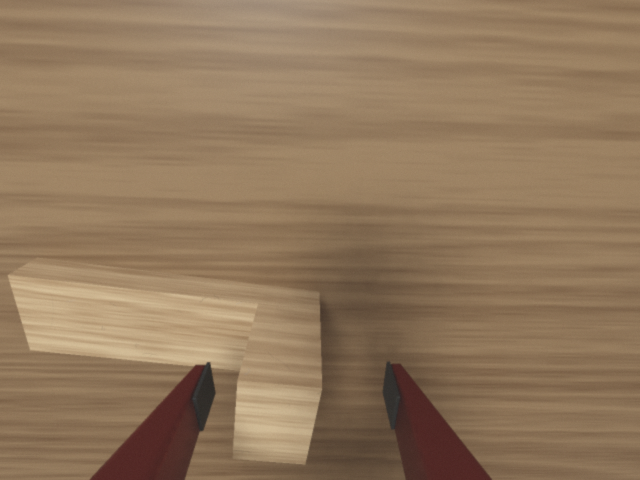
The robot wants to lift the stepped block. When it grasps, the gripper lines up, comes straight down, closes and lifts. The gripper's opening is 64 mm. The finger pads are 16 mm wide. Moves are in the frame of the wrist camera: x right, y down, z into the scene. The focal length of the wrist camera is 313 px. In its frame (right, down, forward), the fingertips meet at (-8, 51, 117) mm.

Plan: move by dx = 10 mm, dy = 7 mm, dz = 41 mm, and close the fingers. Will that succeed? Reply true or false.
false
